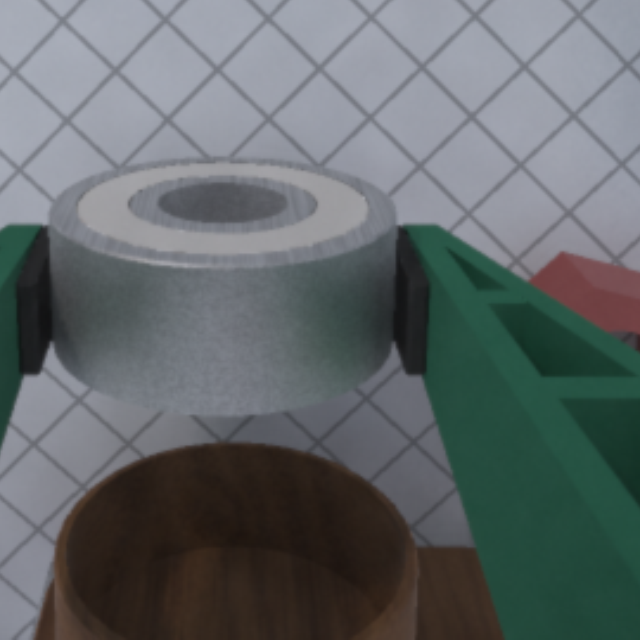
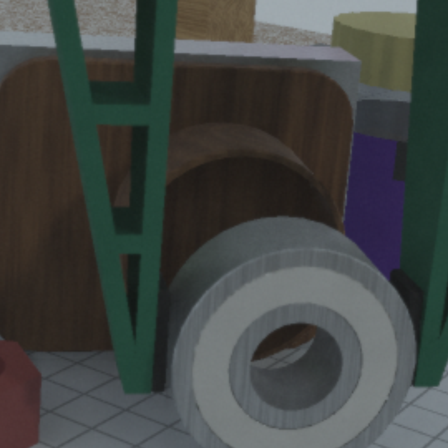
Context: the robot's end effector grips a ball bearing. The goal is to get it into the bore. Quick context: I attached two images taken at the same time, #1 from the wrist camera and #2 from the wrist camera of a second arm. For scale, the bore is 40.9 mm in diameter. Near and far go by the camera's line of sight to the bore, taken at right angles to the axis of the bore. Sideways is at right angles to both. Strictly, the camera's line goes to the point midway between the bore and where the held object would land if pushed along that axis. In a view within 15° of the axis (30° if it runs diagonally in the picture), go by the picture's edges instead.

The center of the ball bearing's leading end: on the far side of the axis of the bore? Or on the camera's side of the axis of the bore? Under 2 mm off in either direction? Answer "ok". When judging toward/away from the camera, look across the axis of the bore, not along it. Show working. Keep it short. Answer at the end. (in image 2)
Image 2: leading end at (273, 328), bore at (236, 260)
Image 1: leading end at (222, 329), bore at (235, 537)
Let g be the gap along the axis, d the offset away from image 2's camera, and s the offset to the right in image 2
s ≈ -0.3 mm
In image 2 it looks 13.3 mm out along the axis: 0.39 g + 0.92 d = 13.3
In image 1 it looks 22.7 mm out along the axis: 0.82 g + 0.49 d - 0.32 s = 22.7
Solving: g = 25.3 mm, d = 3.7 mm
Final answer: far side
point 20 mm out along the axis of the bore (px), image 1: (235, 385)
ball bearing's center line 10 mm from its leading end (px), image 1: (222, 249)
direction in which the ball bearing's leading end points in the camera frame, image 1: [0.00, 0.98, 0.18]
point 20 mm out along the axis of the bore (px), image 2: (259, 299)
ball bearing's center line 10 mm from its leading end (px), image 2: (287, 352)
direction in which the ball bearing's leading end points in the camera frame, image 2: [-0.20, -0.28, 0.94]
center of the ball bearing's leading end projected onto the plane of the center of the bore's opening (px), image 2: (243, 275)
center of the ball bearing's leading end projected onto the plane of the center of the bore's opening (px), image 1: (222, 522)
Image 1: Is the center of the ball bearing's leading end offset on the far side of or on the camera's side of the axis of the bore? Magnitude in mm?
3.1 mm to the far side
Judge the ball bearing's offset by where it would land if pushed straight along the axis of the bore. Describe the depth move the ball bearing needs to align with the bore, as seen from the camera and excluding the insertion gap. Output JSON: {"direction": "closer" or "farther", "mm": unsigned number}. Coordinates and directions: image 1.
{"direction": "closer", "mm": 3.1}
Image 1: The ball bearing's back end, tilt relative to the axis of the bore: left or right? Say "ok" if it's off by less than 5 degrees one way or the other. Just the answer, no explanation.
ok
